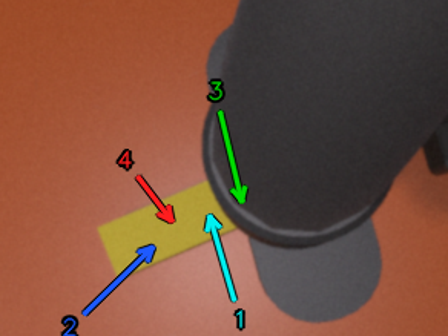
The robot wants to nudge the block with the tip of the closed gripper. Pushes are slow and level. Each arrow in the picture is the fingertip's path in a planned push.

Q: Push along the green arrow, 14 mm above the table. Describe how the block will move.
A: It slides, and turns clockwise by about 25° (seen from above).
